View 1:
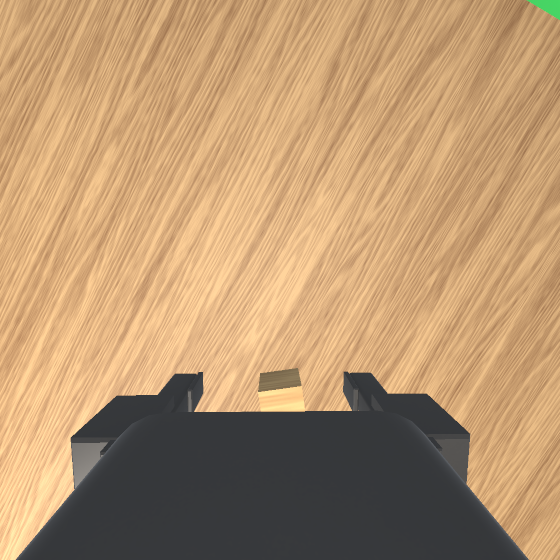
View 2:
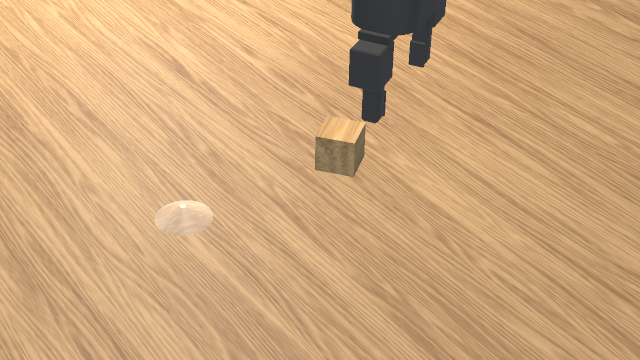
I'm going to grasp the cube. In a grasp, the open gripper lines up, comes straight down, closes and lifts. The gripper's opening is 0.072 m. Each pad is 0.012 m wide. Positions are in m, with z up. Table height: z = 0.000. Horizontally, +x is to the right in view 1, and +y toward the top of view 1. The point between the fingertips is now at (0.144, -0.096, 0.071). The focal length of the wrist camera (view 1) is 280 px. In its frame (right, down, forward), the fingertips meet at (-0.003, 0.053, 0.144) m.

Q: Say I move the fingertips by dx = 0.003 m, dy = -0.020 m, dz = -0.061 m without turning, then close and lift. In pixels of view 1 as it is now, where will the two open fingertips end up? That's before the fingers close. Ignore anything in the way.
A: (228, 369) and (325, 369)

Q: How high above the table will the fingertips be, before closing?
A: 0.009 m

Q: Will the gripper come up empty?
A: Yes.

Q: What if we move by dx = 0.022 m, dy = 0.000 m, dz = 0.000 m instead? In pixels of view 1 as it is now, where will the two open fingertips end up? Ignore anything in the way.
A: (246, 381) and (384, 381)

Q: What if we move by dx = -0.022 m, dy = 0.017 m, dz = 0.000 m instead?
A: (158, 350) and (300, 350)

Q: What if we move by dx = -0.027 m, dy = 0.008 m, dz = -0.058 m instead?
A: (184, 334) and (285, 334)
